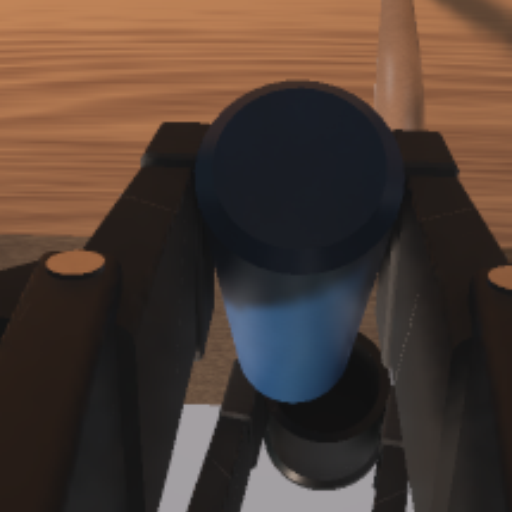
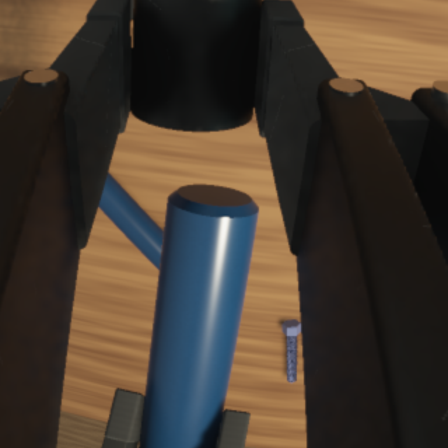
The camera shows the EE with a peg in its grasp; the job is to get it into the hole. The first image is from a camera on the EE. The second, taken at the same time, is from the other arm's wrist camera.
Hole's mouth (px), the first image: x=326, y=381
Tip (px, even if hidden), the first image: x=293, y=349
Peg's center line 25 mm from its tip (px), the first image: x=294, y=319
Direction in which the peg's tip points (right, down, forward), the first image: [0.00, 0.33, 0.95]
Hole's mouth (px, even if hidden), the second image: x=191, y=110
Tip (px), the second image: x=214, y=194
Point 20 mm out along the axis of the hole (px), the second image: x=187, y=189
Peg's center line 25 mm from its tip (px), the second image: x=201, y=288
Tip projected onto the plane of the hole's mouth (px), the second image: x=220, y=115
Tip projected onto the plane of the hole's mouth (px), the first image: x=295, y=384
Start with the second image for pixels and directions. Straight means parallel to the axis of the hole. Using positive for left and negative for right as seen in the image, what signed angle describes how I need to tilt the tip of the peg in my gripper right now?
3°
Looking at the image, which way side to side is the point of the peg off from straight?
Right
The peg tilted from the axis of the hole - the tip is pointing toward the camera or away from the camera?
Away
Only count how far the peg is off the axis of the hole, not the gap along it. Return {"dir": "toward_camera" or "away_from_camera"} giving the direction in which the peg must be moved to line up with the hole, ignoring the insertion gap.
{"dir": "away_from_camera"}
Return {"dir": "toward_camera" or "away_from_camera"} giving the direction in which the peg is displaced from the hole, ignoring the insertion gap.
{"dir": "toward_camera"}
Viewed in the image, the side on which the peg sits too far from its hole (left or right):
Right
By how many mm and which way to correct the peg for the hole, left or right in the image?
6.6 mm left
